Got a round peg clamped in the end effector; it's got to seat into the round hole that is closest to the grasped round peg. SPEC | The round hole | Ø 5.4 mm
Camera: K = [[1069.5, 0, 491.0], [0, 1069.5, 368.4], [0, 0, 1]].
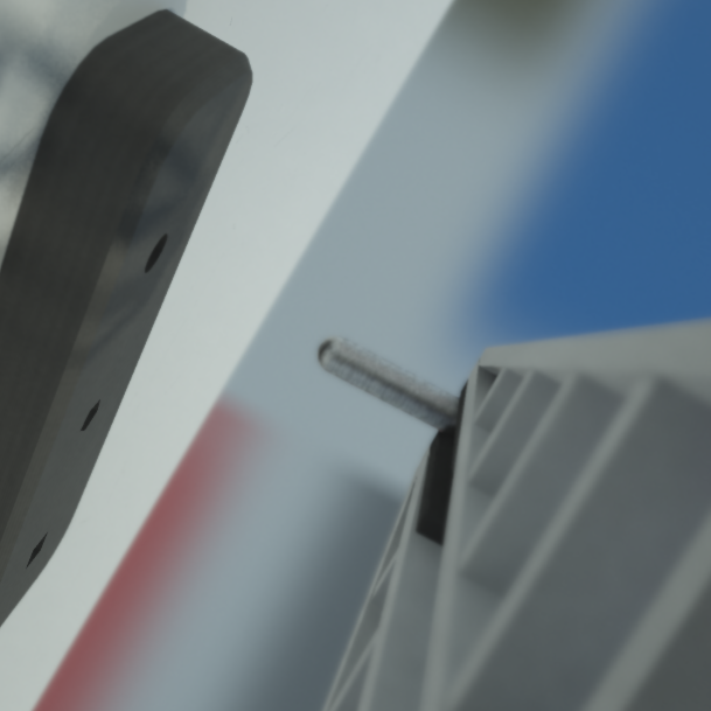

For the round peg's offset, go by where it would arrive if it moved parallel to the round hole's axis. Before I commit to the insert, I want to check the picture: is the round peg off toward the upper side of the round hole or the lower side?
It's off toward the lower side in the picture.

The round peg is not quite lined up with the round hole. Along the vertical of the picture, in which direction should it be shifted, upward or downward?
Upward

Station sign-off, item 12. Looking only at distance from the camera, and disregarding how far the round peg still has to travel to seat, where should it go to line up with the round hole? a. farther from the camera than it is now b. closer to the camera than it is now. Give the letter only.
a
